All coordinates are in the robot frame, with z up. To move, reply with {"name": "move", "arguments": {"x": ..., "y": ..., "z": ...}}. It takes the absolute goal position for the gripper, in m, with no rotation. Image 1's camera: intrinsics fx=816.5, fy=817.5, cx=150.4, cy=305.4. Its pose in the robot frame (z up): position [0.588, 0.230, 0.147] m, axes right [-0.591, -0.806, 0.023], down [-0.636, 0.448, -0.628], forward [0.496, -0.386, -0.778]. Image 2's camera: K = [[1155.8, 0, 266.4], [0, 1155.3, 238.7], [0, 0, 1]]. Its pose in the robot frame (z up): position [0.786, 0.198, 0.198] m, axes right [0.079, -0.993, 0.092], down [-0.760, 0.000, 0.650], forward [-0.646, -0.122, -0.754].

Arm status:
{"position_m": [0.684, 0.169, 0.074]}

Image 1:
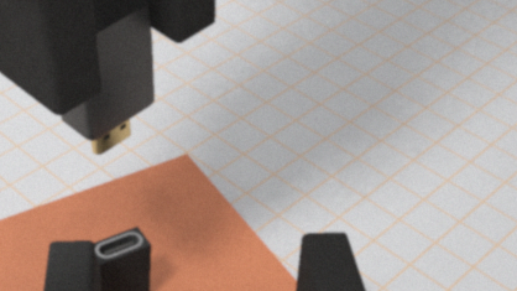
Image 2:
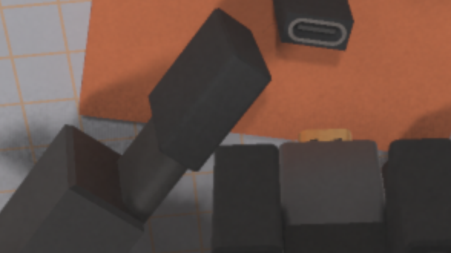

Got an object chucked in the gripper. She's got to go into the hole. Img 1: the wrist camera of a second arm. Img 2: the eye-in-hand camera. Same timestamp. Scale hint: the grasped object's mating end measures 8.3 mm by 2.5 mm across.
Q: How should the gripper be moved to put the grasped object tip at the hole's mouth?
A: {"name": "move", "arguments": {"x": 0.685, "y": 0.167, "z": 0.045}}
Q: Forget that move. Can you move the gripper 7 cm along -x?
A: {"name": "move", "arguments": {"x": 0.614, "y": 0.169, "z": 0.074}}
